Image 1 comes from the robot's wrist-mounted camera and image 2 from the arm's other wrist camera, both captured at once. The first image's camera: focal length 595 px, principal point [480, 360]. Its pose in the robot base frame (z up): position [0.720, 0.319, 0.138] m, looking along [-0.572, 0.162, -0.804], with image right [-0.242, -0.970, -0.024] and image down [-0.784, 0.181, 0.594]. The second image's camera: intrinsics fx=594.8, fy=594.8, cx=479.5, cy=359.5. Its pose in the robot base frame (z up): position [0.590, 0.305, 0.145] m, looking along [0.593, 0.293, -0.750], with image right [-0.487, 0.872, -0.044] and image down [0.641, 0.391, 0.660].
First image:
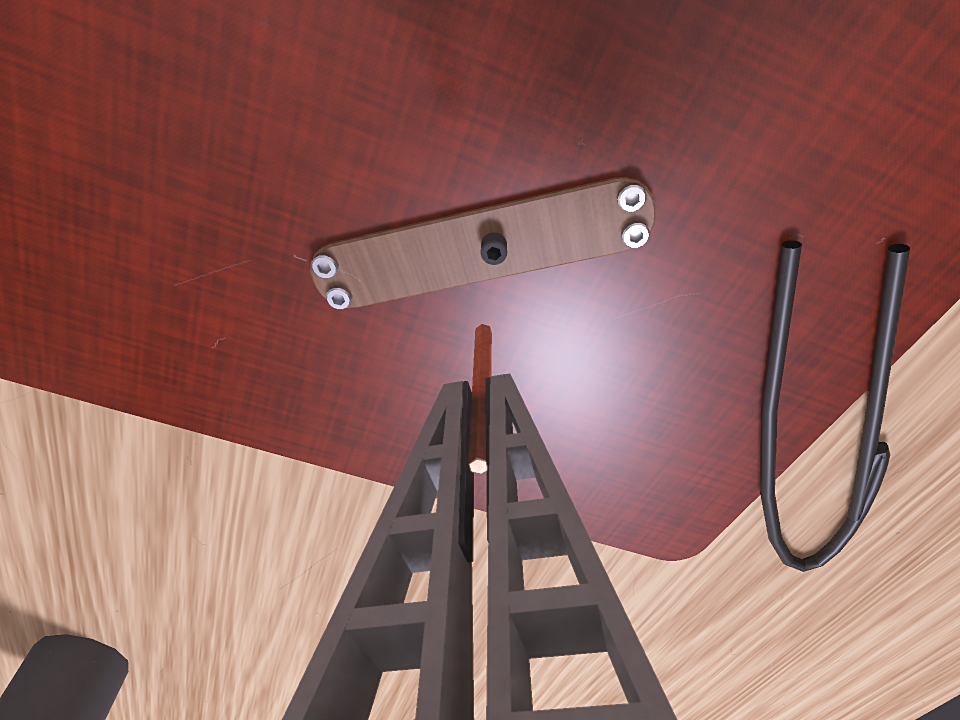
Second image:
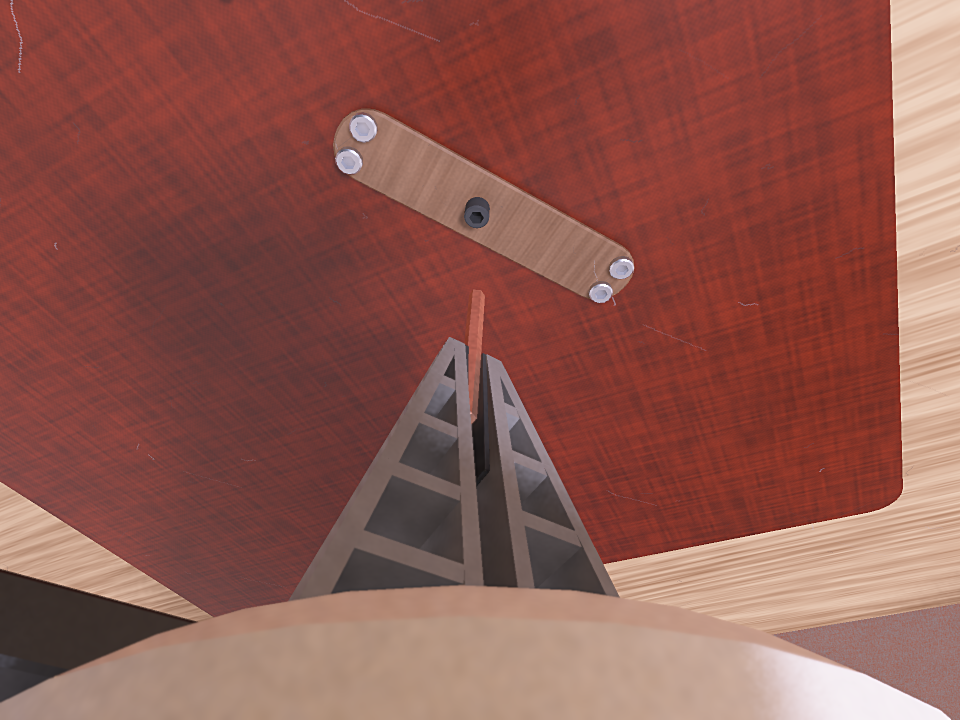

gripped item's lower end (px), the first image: [483, 330]
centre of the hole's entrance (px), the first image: [493, 253]
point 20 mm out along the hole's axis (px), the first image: [493, 295]
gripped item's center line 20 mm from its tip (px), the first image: [481, 395]
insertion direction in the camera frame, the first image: [0.02, -0.59, 0.80]
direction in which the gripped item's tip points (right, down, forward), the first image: [0.02, -0.59, 0.80]
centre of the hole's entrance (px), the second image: [476, 217]
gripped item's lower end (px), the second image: [477, 294]
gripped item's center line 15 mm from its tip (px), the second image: [473, 339]
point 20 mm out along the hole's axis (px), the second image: [472, 259]
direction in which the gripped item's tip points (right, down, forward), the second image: [0.04, -0.66, 0.75]
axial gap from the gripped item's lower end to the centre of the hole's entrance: 32.7 mm
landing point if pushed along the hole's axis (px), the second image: [483, 221]
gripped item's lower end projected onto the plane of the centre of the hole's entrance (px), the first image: [486, 255]
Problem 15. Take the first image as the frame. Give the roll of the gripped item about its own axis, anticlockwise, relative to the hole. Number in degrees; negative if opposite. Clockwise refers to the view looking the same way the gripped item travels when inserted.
-1
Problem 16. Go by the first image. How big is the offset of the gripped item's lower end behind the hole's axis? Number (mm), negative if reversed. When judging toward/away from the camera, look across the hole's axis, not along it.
0.5
